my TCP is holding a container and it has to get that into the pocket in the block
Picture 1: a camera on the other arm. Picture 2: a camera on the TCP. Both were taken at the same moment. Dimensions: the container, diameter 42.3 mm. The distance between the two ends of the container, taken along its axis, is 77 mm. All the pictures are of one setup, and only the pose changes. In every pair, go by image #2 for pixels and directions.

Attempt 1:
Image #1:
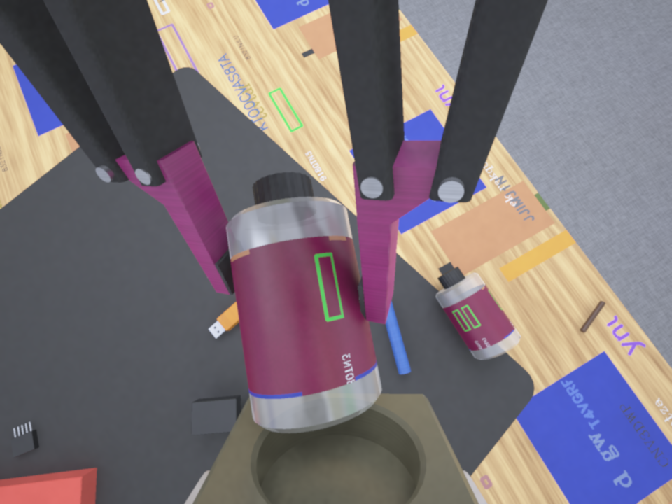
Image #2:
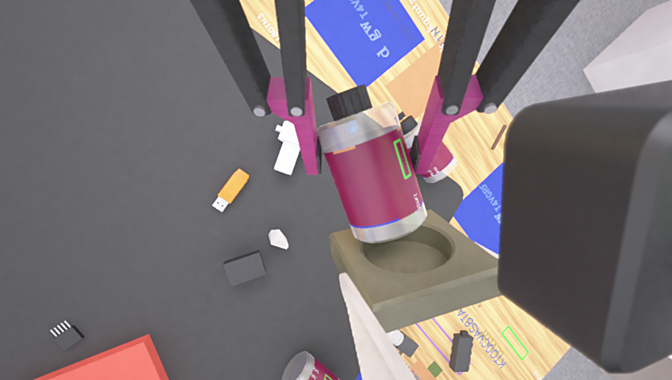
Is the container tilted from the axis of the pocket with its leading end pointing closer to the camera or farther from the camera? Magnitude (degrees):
closer, 7°
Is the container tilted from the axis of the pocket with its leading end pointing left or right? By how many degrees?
right, 15°
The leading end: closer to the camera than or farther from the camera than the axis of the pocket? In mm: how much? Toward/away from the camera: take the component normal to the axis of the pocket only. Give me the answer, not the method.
farther, 3.0 mm
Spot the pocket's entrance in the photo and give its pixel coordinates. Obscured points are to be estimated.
(405, 243)
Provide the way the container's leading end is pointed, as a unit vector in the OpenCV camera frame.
[0.33, 0.91, 0.24]

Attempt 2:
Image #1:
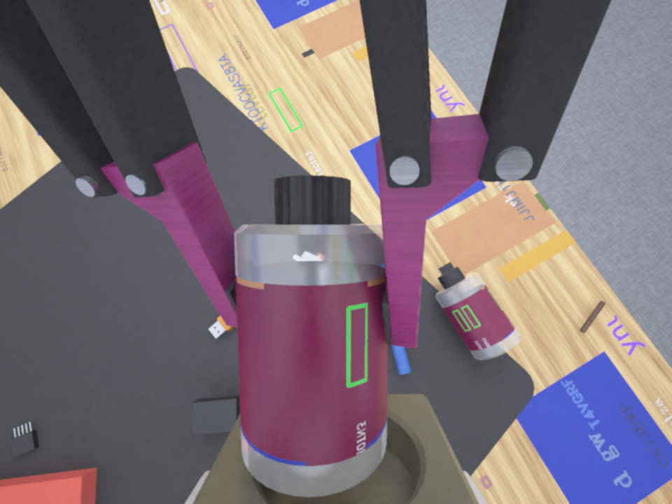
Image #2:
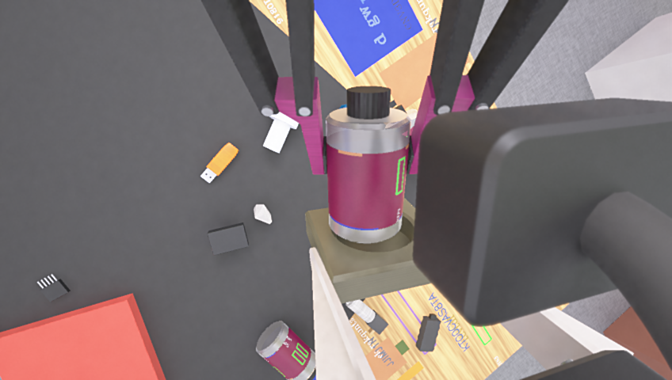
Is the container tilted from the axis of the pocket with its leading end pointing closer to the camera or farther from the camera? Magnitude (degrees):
0°
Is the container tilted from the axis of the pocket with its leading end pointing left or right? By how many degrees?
0°
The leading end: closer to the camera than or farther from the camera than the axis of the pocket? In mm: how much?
closer, 5.2 mm
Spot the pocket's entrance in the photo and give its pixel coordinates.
(373, 225)
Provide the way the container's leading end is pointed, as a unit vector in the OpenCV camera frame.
[0.01, 0.89, 0.46]

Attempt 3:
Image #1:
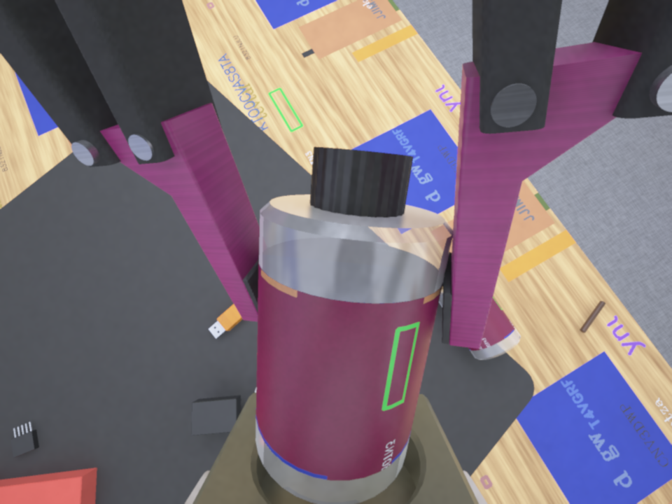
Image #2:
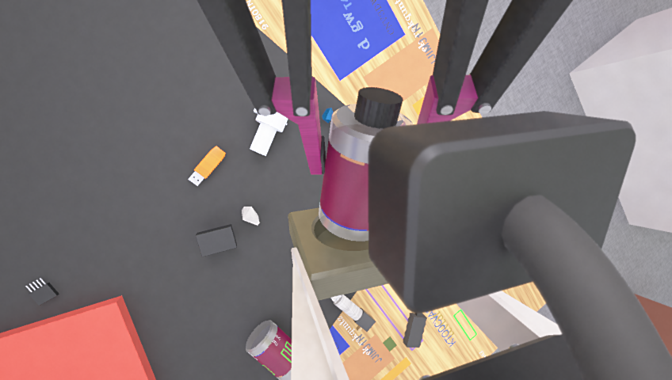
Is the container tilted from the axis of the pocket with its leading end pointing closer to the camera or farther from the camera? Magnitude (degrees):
farther, 9°
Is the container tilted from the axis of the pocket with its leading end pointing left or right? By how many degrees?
left, 9°
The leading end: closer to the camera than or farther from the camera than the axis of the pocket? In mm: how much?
closer, 6.4 mm
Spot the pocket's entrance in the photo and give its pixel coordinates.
(352, 225)
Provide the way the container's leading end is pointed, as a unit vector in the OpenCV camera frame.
[-0.14, 0.79, 0.60]

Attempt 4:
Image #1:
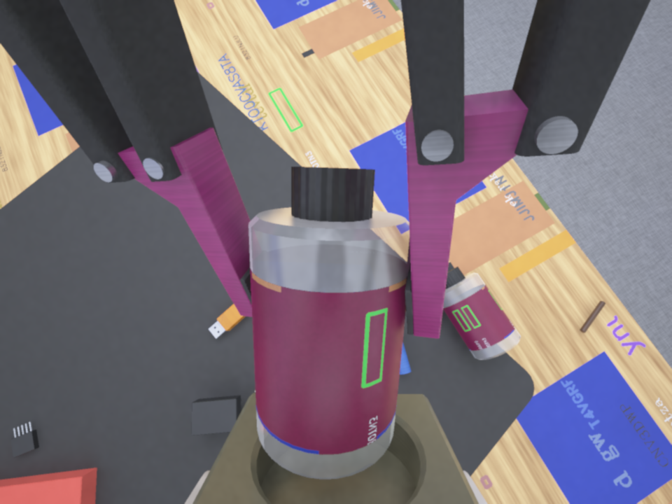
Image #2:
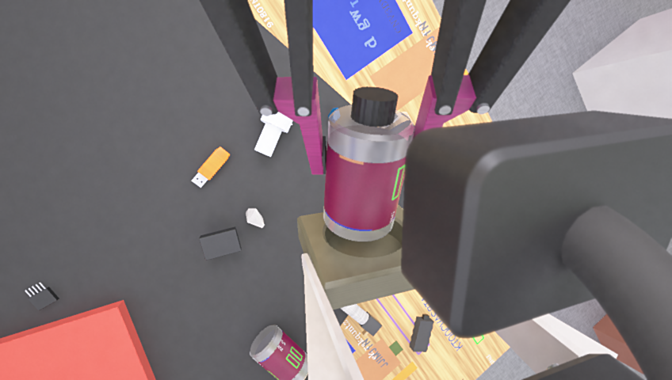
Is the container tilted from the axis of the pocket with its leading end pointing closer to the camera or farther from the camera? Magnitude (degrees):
farther, 8°
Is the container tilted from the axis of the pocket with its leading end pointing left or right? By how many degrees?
left, 5°
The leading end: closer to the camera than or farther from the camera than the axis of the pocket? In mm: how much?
farther, 0.7 mm
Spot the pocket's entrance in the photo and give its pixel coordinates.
(365, 230)
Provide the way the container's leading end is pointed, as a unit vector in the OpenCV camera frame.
[-0.07, 0.81, 0.59]
